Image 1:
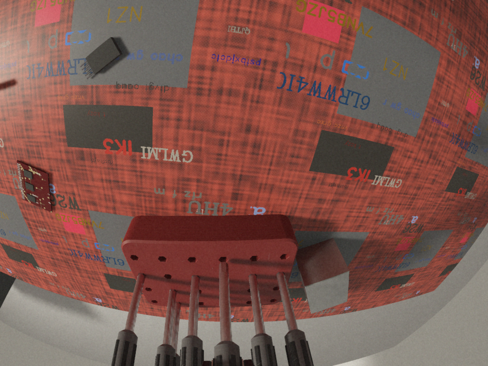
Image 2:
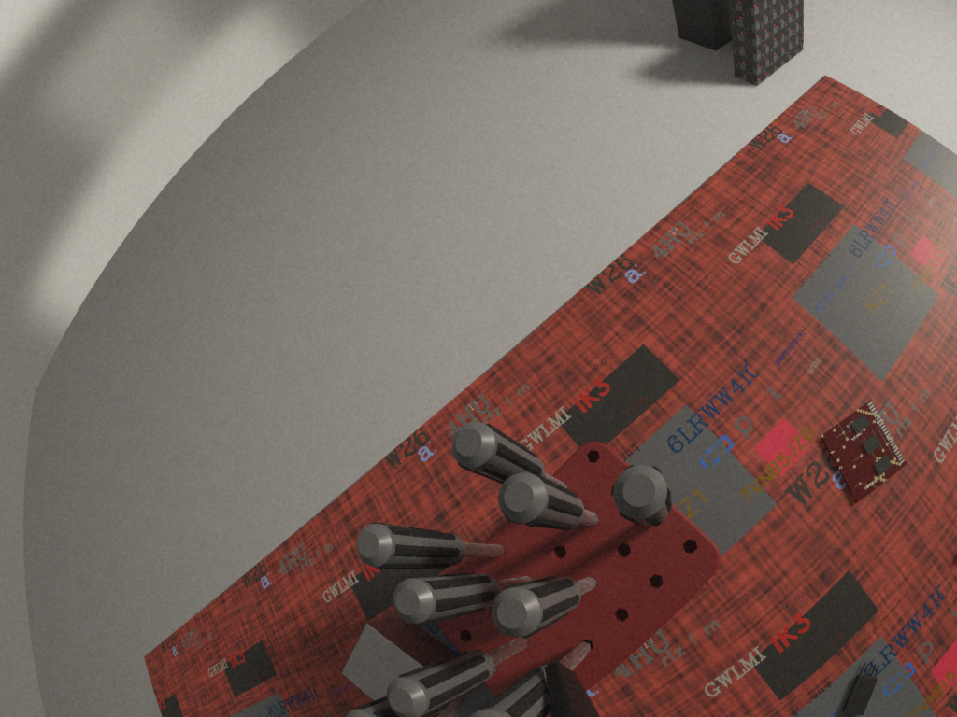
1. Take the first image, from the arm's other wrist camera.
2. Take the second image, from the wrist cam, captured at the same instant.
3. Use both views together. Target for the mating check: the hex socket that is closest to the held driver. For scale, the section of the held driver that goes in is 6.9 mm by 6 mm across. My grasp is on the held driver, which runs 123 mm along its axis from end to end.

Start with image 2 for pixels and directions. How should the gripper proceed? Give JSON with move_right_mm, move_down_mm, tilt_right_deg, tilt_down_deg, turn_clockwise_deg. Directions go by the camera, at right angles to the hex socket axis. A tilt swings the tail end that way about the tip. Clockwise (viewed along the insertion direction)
{"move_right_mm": 0.0, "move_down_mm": 0.0, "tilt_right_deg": 0, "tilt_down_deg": 0, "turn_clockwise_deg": 0}
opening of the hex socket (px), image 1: (223, 259)
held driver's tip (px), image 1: (223, 264)
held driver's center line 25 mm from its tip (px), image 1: (224, 291)
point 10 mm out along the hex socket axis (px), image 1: (223, 270)
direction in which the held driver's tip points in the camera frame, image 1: [-0.08, -0.52, 0.85]
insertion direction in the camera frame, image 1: [-0.08, -0.52, 0.85]
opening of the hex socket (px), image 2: (586, 645)
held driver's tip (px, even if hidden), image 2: (584, 647)
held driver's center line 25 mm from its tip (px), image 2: (573, 658)
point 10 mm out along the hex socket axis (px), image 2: (582, 650)
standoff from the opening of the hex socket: 4.3 mm
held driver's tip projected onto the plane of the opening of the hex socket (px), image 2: (586, 645)
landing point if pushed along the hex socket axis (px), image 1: (223, 259)
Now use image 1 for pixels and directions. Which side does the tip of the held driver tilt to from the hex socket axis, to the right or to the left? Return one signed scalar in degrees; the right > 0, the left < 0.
0
